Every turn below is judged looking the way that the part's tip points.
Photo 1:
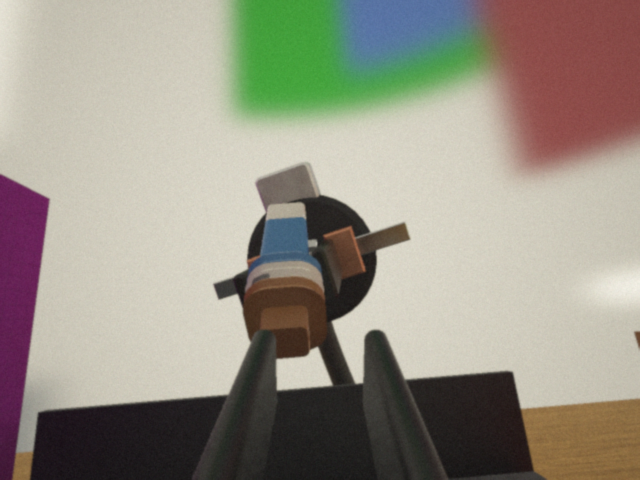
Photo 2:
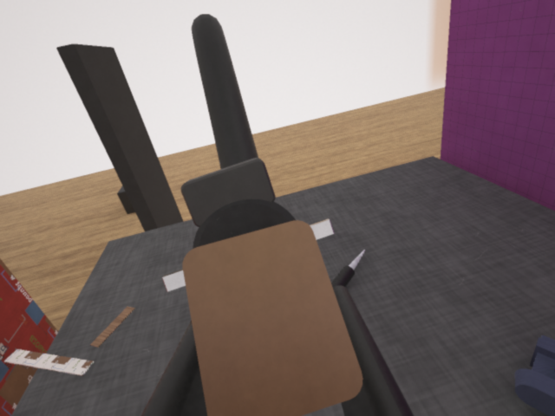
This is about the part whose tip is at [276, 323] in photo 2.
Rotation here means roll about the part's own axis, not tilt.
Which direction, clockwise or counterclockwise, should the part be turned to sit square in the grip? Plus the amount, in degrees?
16 degrees clockwise
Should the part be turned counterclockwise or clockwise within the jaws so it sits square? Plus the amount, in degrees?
16 degrees clockwise
